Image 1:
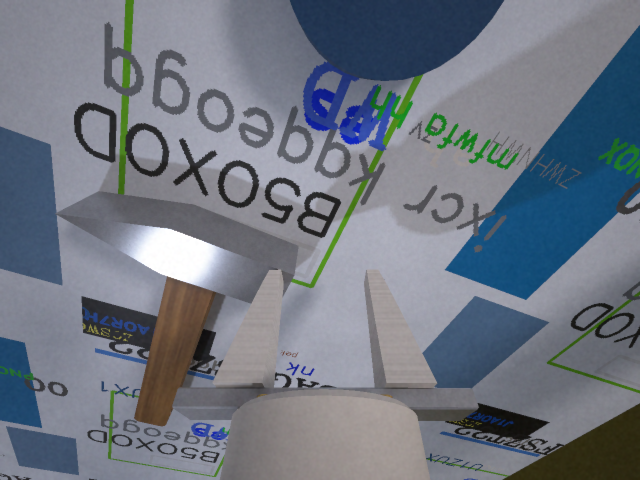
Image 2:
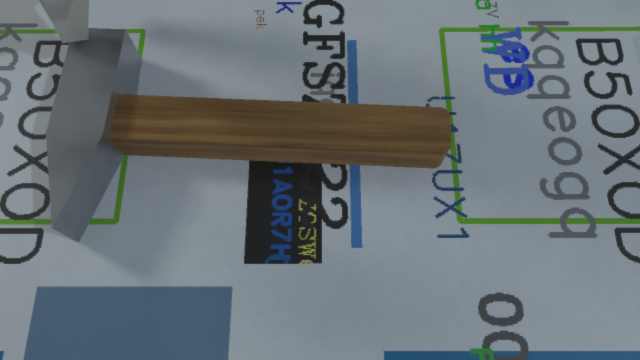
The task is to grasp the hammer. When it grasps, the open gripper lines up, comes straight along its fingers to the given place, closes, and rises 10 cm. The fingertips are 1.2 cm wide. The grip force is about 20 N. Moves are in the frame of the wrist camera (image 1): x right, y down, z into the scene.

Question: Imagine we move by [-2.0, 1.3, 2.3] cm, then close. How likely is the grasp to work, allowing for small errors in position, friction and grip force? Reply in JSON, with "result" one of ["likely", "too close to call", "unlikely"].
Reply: {"result": "unlikely"}

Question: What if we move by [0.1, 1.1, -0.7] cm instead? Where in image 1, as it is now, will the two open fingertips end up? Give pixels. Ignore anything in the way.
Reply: [281, 304] and [369, 304]
